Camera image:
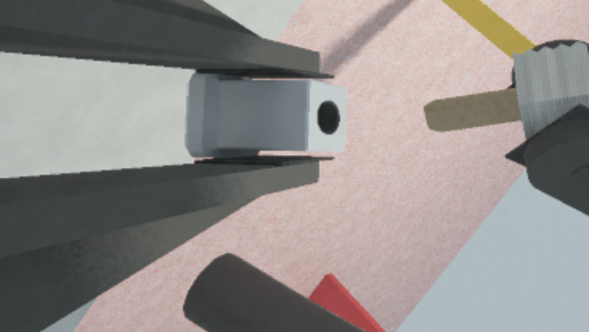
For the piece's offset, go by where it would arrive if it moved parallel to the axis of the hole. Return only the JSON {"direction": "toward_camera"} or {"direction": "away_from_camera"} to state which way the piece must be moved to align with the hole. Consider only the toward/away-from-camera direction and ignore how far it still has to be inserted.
{"direction": "away_from_camera"}
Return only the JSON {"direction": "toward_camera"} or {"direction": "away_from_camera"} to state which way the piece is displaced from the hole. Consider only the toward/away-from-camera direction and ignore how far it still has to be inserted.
{"direction": "toward_camera"}
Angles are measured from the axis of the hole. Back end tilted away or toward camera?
away
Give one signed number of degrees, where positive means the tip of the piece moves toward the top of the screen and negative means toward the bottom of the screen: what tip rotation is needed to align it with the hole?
9
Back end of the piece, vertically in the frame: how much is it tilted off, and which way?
9°, up
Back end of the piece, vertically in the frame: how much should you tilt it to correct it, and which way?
9°, down
